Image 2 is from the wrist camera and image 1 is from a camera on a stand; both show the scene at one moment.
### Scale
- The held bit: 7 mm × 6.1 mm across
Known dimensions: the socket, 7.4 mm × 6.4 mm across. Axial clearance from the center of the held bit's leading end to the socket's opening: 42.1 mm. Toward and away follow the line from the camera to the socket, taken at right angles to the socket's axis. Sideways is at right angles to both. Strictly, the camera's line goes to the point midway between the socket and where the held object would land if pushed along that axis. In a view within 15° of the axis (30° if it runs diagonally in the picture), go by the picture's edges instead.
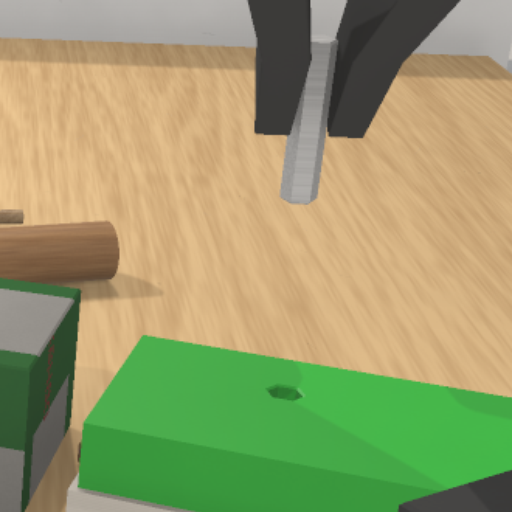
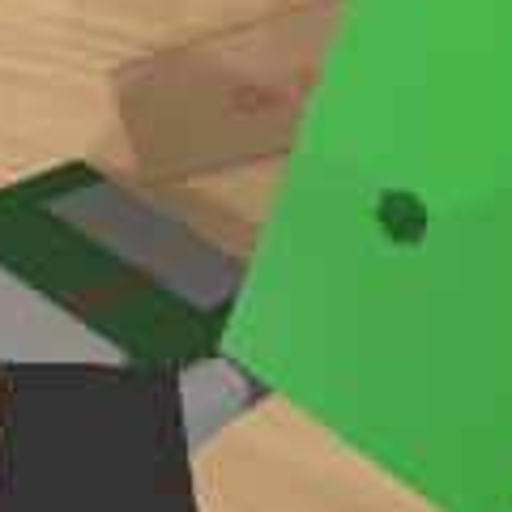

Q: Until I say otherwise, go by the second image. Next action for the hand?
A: Swing the held bit's back end 3° toward the top of the picture, pivoting on its tip. Twist it 15° clockwise, as seen from its back end. Move the held bit 0.0052 m toward the top of the picture. Then push it straight in.
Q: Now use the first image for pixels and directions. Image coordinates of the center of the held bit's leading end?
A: (298, 199)
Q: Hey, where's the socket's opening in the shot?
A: (285, 392)
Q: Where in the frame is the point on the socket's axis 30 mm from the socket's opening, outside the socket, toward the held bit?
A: (306, 254)
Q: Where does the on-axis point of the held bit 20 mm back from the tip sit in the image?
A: (311, 96)
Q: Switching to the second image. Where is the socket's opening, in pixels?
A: (401, 217)
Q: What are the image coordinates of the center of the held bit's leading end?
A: (223, 384)
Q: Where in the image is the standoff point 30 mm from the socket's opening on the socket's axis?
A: (264, 300)
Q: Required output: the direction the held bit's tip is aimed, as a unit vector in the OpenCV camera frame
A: [0.62, -0.25, 0.74]
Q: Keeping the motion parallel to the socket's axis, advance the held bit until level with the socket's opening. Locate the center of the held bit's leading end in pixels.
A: (424, 252)
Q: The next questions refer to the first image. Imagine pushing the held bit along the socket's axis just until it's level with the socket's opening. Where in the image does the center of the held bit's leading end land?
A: (269, 398)
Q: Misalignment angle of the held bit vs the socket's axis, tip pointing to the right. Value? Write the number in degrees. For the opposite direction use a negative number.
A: +1
